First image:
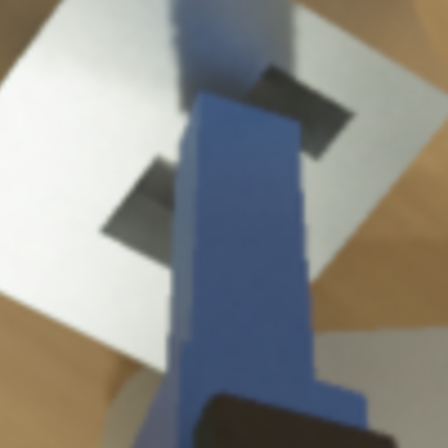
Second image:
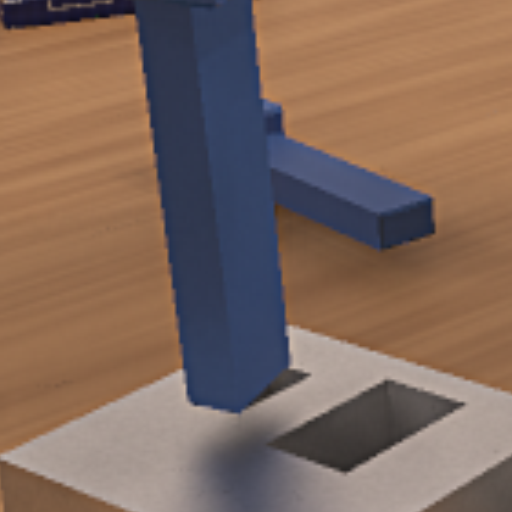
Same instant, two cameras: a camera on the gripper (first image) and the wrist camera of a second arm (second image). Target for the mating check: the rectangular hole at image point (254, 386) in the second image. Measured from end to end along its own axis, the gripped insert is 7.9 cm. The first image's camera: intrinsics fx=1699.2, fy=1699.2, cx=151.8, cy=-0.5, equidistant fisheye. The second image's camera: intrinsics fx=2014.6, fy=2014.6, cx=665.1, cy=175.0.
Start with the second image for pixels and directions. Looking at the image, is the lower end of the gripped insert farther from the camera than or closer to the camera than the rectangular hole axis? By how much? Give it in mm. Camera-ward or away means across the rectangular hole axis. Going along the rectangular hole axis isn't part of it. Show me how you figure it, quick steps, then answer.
The second image: tip at (240, 387), rectangular hole at (254, 386)
The first image: tip at (238, 129), rectangular hole at (294, 113)
Let g be the gap along the axis, d the offset away from the second image's camera, and s the offset to the right in the second image
s ≈ -1.7 mm
In the second image it looks 0.0 mm out along the axis: 0.91 g + 0.42 d = 0.0
In the first image it looks -6.8 mm across the axis (right is positive): 1.0 d - 0.03 s = -6.8
Solving: g = 3.2 mm, d = -6.9 mm
So: Closer, 6.9 mm

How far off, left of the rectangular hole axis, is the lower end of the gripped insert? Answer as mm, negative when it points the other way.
1.7

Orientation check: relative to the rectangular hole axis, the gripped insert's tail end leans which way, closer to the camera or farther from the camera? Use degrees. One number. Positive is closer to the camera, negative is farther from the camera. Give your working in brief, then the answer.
Tip at (240, 387)
30 mm back along its center line: (214, 171)
If it were straight, that would be at (218, 161)
The difference has a component of 8.6 px closer to the camera
At about 2.69 px/mm, that's 8.6 / 2.69 = 3.2 mm
Its tail end leans asin(3.2 / 30) = 6° that way, so its tip points farther from the camera
So: 6

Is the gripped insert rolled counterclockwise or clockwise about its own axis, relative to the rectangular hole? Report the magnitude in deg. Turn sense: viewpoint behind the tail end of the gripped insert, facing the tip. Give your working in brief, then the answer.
Across its tip, its midline runs from (220, 383) to (261, 391)
Matched to the rectangular hole, that would run from (223, 380) to (258, 394)
So it's rolled about 15° counterclockwise
So: Counterclockwise, 15°

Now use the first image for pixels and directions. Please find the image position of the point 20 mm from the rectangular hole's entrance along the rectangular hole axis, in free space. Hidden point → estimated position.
(319, 202)

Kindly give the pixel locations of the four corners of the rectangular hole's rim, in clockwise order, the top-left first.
(270, 62), (356, 113), (317, 162), (231, 113)

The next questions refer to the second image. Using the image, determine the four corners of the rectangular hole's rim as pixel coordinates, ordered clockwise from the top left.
(195, 397), (269, 361), (312, 375), (239, 412)

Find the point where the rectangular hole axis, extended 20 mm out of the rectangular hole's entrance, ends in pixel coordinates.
(241, 241)

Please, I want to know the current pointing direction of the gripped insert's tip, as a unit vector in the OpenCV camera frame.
[0.01, 0.90, 0.44]

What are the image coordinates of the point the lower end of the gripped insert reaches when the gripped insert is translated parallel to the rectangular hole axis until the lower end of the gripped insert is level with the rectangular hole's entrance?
(243, 410)

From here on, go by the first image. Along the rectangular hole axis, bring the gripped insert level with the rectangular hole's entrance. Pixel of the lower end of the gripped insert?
(235, 115)
